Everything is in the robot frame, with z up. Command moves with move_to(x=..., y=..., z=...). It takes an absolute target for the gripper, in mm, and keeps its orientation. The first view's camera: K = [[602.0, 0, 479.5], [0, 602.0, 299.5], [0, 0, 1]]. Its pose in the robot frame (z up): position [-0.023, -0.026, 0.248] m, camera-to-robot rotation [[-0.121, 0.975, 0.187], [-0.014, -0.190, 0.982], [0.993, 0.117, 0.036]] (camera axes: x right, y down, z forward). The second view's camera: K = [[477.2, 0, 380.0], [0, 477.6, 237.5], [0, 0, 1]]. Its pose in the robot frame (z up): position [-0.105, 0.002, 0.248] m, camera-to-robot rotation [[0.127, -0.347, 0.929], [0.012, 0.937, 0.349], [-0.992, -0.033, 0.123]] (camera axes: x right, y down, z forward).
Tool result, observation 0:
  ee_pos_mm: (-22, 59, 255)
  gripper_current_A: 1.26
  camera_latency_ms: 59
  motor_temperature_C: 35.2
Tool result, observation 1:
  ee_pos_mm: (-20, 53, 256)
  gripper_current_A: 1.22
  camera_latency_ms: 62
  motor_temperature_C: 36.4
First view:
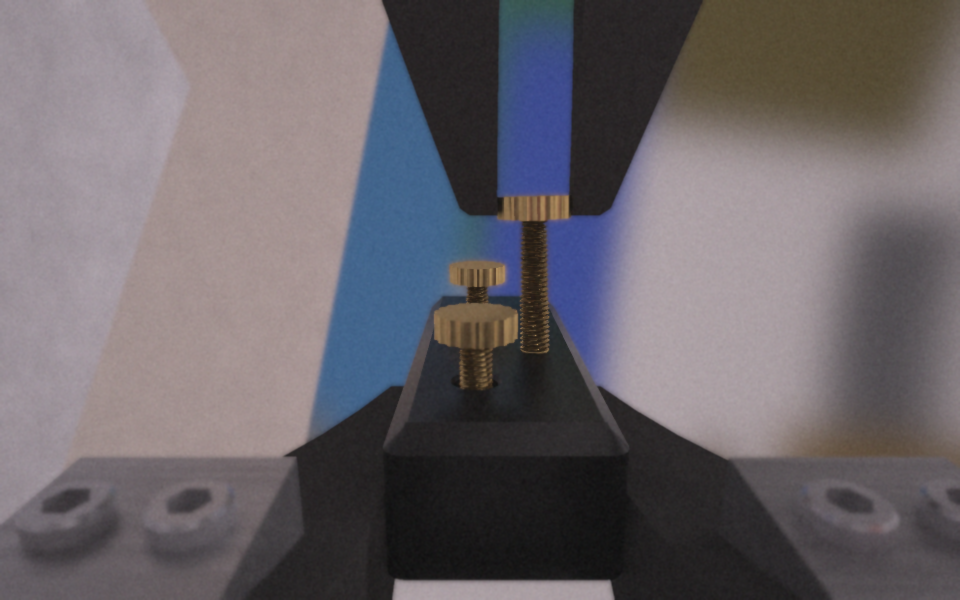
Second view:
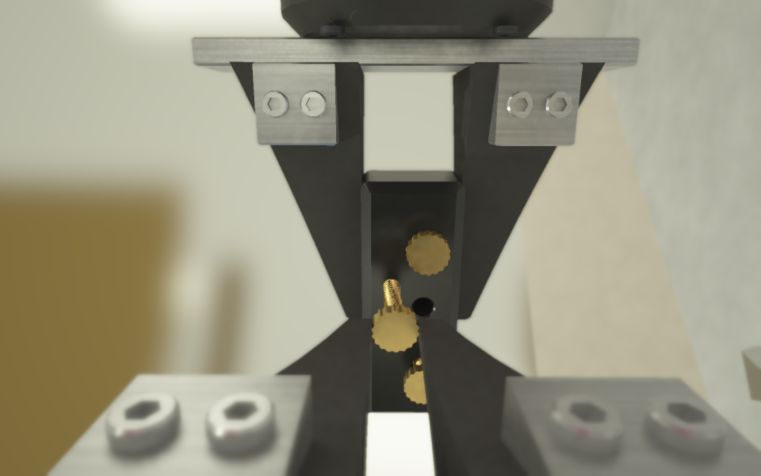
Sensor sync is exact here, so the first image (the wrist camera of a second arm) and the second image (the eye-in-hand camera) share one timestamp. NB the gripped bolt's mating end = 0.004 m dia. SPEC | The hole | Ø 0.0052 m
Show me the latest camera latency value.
62 ms
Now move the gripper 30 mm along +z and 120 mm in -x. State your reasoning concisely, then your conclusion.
Now at (-20, 53, 256)
Move by (-120, 0, 30)
x: -20 - 120 = -140
y: 53 + 0 = 53
z: 256 + 30 = 286
So: move_to(x=-140, y=53, z=286)
